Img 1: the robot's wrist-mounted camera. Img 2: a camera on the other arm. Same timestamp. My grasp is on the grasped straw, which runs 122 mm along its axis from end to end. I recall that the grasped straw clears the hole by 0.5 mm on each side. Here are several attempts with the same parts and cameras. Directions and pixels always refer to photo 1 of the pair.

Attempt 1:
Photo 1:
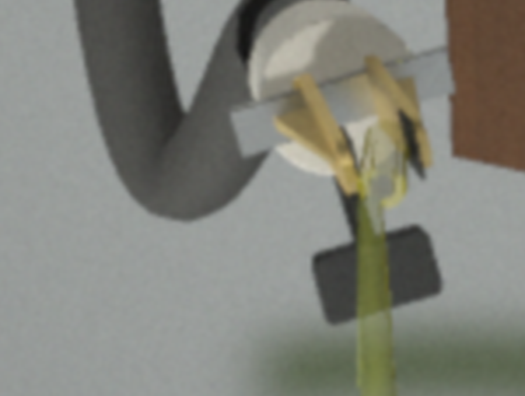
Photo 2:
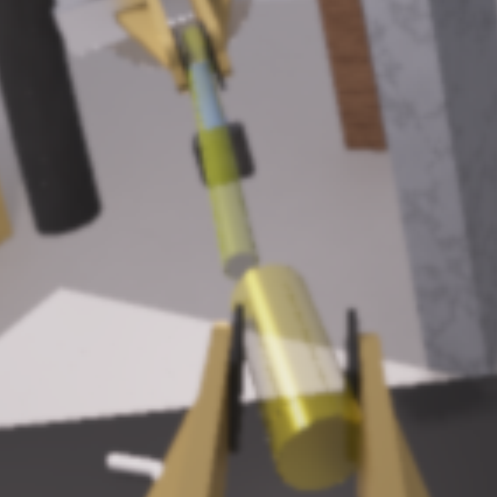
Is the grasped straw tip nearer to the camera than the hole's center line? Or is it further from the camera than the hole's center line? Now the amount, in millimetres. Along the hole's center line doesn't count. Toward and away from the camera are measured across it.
3.3 mm further
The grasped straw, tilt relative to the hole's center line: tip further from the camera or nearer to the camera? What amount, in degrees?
1 deg further
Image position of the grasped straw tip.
[370, 205]
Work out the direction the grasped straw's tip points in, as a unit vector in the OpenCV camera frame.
[0.01, -0.30, 0.95]

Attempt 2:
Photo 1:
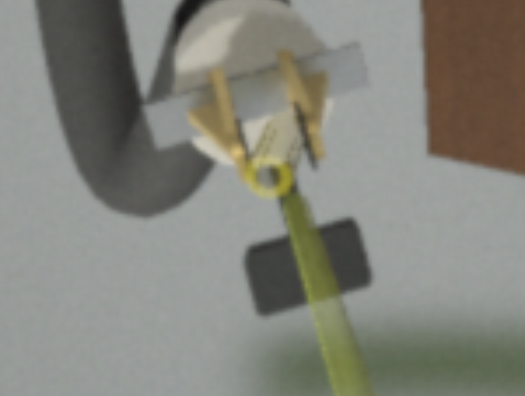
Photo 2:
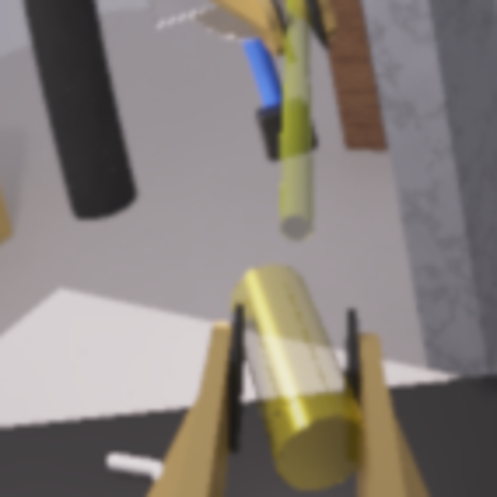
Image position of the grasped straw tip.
[295, 203]
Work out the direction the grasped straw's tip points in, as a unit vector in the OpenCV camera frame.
[-0.21, -0.31, 0.93]

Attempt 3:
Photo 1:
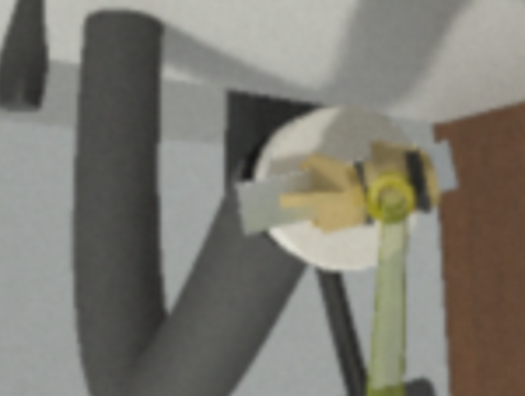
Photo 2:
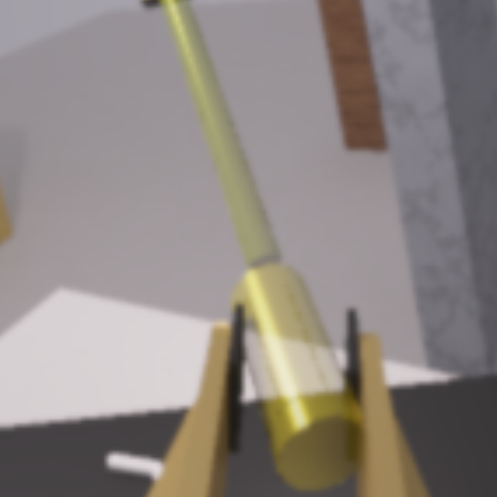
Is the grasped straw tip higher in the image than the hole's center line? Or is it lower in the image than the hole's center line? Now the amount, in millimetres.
0.0 mm
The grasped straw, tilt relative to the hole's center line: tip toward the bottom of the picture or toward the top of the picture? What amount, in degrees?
24 deg up
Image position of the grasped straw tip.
[394, 202]
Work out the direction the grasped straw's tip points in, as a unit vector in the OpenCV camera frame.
[0.09, -0.31, 0.95]

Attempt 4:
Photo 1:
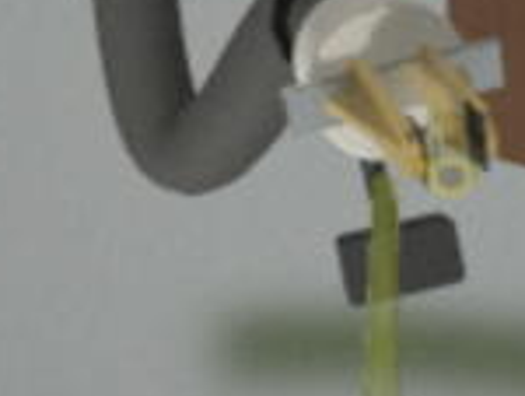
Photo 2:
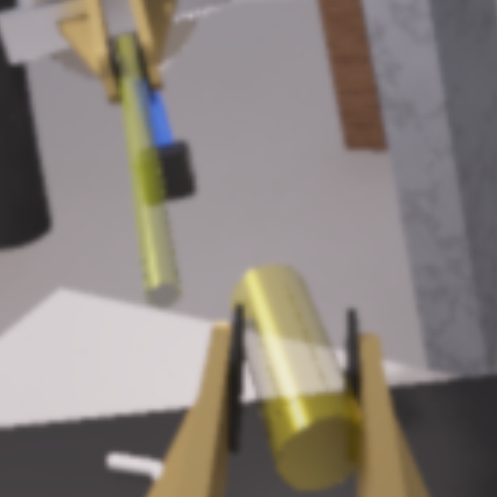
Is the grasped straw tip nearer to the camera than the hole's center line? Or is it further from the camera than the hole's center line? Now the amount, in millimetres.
4.0 mm nearer
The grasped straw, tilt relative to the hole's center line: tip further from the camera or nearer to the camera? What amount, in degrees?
3 deg nearer
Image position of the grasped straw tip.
[385, 184]
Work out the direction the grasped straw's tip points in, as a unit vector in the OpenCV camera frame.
[0.06, -0.38, 0.92]

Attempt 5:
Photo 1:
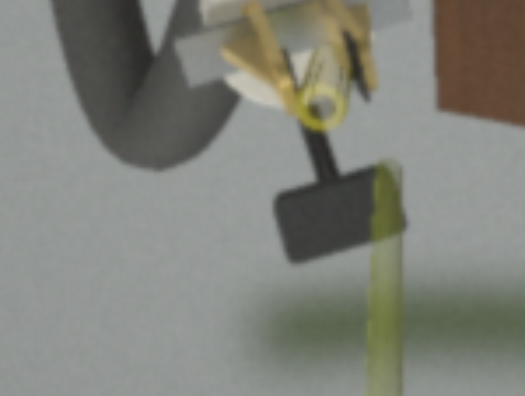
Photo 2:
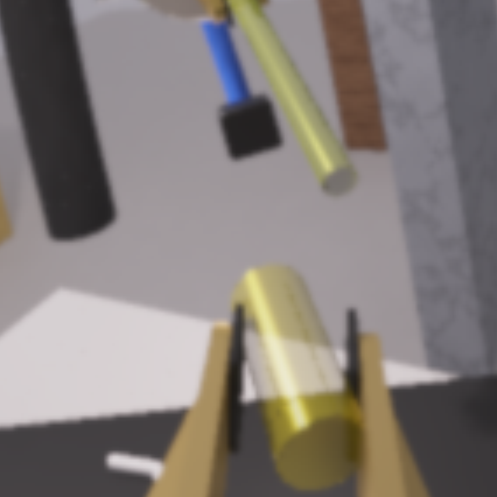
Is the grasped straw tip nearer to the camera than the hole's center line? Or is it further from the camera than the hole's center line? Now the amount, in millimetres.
15.4 mm further
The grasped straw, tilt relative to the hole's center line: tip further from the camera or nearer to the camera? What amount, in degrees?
4 deg nearer
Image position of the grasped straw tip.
[388, 168]
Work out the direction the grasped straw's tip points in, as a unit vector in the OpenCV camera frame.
[0.07, -0.43, 0.90]

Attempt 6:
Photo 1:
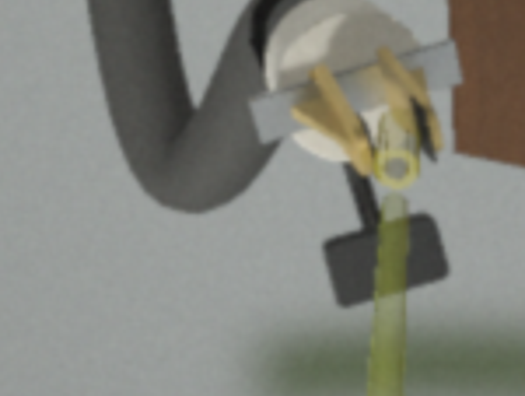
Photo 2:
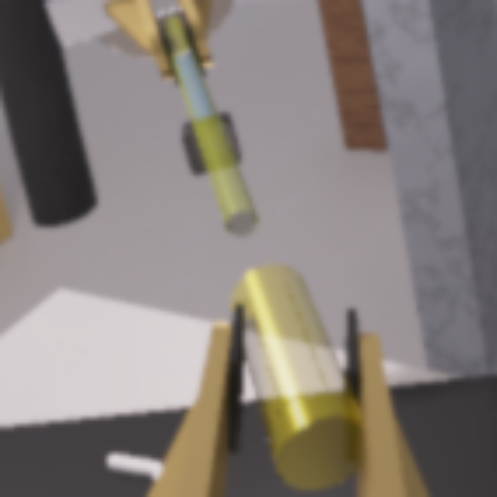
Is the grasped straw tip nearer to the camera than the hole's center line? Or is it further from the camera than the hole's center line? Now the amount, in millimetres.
0.0 mm
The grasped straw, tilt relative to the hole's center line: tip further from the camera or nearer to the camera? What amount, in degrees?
0 deg
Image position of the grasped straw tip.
[394, 202]
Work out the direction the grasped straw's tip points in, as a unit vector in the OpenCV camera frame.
[0.09, -0.31, 0.95]
